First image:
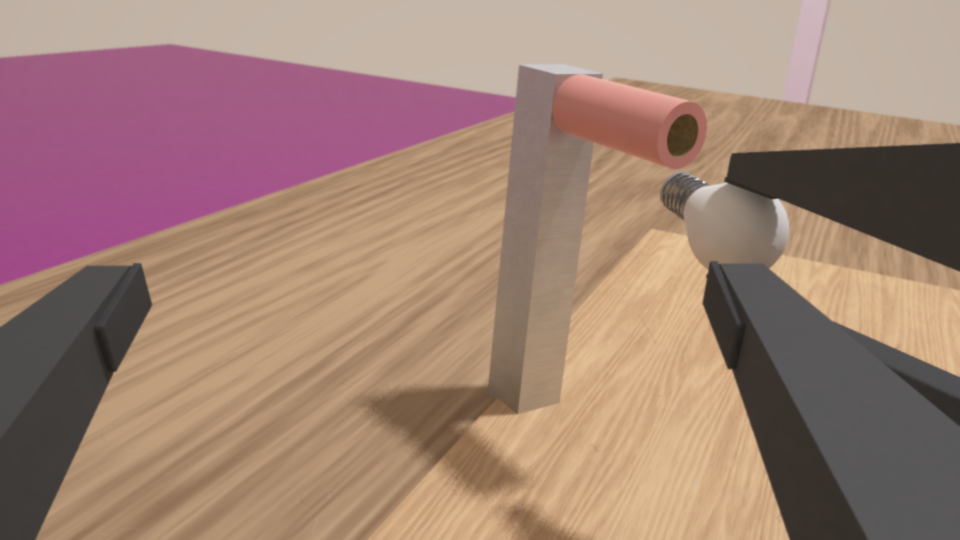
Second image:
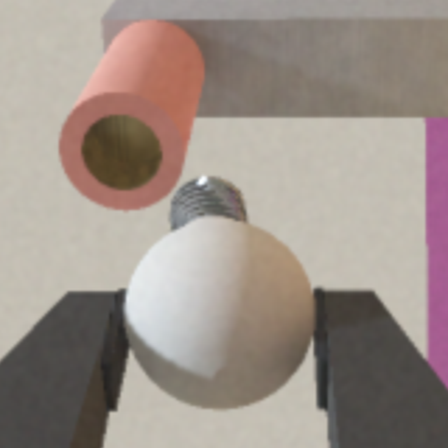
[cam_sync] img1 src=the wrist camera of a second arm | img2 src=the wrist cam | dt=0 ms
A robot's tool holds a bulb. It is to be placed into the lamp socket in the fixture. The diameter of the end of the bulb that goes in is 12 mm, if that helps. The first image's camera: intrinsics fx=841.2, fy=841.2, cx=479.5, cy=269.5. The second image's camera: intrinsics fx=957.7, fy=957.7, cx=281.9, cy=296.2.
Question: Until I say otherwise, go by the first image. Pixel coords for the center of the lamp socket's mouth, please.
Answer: (682, 135)
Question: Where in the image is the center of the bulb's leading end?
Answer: (676, 189)
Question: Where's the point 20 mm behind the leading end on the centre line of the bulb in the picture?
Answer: (720, 218)
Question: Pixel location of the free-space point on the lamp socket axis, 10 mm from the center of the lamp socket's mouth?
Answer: (708, 143)
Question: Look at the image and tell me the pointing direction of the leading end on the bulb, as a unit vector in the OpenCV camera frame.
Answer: [-0.41, -0.47, 0.79]
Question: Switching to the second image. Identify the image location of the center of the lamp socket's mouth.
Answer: (121, 153)
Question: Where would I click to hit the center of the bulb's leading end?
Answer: (207, 207)
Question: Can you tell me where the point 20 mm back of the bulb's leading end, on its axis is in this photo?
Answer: (216, 283)
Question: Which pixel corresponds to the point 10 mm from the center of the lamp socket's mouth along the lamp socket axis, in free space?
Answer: (112, 176)
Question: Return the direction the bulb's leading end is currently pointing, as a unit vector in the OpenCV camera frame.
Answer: [-0.13, -0.60, 0.79]
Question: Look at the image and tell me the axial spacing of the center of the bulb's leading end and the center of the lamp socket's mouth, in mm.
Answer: 6.7 mm
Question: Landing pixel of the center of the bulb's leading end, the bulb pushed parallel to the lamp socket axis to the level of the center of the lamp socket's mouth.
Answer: (209, 190)
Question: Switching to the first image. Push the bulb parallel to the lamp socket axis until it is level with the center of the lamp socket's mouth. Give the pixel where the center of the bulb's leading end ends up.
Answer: (659, 183)
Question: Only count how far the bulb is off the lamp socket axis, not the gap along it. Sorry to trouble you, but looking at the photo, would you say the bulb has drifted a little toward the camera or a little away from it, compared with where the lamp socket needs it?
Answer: toward
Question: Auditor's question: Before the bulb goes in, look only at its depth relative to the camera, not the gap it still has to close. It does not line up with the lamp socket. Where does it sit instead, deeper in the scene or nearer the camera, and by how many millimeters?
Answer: Nearer the camera, 2.5 mm
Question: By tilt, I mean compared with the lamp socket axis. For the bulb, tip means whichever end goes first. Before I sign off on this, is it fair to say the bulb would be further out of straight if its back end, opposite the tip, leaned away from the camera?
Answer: No
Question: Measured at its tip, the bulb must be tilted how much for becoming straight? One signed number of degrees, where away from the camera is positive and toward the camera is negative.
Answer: -6°
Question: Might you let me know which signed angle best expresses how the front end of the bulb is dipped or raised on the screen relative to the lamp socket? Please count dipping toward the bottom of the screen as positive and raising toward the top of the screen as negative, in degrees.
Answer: -9°
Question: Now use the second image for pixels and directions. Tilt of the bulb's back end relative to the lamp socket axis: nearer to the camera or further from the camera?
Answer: Further
